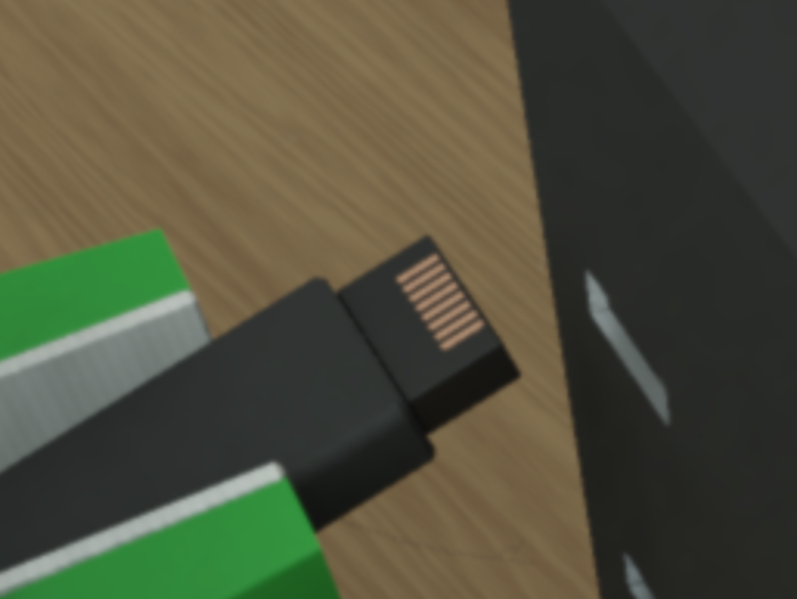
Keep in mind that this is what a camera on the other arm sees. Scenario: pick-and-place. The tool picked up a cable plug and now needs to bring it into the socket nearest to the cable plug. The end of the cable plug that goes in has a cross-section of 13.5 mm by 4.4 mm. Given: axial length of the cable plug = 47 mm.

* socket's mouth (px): [627, 347]
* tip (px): [475, 304]
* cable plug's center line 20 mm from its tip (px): [253, 443]
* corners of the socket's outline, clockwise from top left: [585, 267], [664, 382], [669, 428], [591, 314]
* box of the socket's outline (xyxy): [585, 267, 669, 428]
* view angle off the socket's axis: 75.5°
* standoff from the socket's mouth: 9.8 mm
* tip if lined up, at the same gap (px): [512, 391]
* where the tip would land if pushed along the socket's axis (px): [591, 261]
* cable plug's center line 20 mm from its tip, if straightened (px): [228, 396]

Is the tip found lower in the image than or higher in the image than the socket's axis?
higher

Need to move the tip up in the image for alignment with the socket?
no

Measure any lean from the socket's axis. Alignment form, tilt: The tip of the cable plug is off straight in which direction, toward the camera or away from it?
The tip is off straight by 9.7° toward the camera.

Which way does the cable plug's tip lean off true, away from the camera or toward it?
Toward

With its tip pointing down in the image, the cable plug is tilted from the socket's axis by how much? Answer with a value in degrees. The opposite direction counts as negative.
-10.9

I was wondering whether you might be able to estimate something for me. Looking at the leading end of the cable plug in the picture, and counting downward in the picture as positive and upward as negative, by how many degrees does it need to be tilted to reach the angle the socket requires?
+10.9°

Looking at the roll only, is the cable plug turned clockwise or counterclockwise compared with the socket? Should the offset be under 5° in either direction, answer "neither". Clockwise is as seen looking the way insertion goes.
neither
